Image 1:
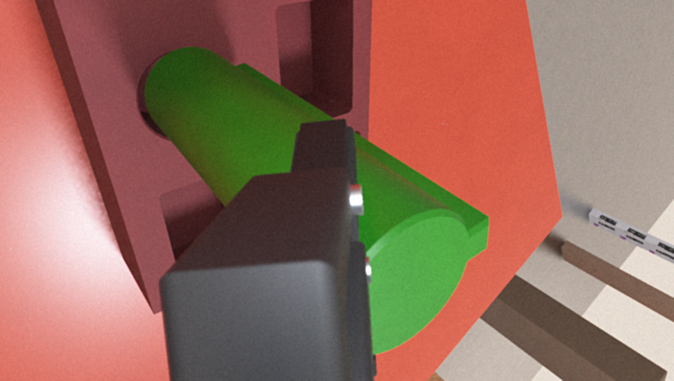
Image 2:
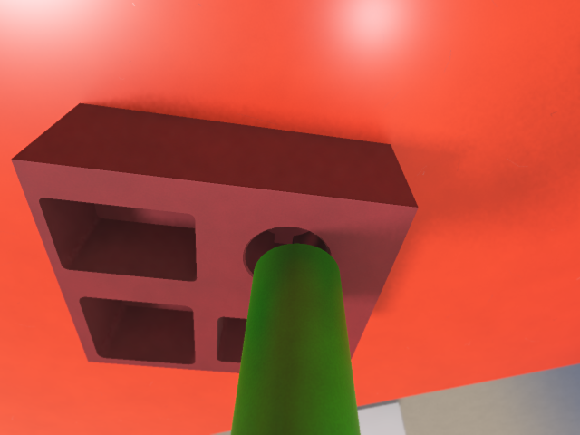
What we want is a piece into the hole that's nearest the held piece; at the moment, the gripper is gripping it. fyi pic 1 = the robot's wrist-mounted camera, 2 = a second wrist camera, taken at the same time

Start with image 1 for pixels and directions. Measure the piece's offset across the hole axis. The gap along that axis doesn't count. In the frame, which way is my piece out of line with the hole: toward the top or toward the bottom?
top

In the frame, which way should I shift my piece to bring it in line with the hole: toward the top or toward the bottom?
bottom

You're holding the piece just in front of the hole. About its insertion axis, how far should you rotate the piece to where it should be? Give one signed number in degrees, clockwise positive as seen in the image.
+8°

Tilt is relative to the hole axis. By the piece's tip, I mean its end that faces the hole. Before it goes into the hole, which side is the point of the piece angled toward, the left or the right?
It's angled toward the right.

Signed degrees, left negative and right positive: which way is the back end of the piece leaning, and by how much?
-3°

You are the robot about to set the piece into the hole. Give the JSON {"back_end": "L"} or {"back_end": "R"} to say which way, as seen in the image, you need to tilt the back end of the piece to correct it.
{"back_end": "R"}
